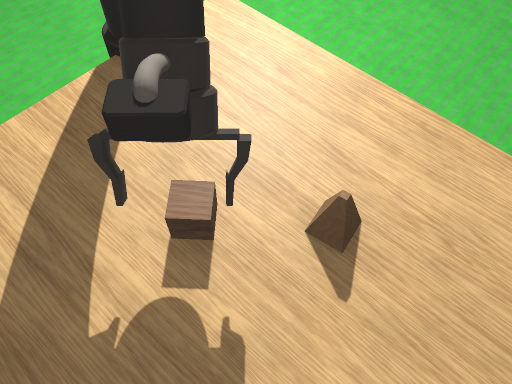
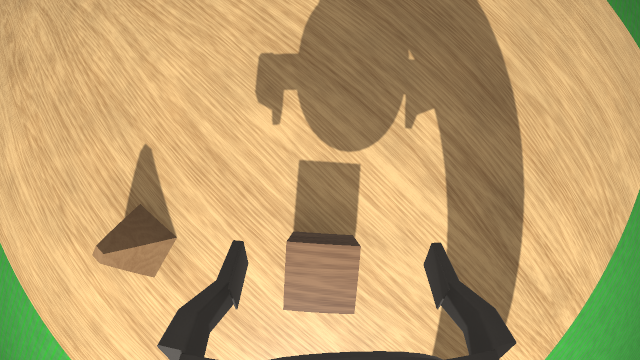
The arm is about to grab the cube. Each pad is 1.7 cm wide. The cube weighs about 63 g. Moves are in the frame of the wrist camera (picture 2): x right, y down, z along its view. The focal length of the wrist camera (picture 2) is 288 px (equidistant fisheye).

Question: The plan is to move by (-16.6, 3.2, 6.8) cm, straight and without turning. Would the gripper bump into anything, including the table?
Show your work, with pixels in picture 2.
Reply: Path of the gripper's tip: (338, 255) to (141, 260)
Height above the table: 8.1 cm to 1.1 cm
After 7.6 cm, a finger hits the cube at (304, 274).
Answer: Yes.

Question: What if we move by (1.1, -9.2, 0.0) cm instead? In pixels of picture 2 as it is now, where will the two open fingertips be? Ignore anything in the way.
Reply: (267, 77) and (443, 85)

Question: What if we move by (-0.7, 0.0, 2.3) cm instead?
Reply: (244, 243) and (403, 246)
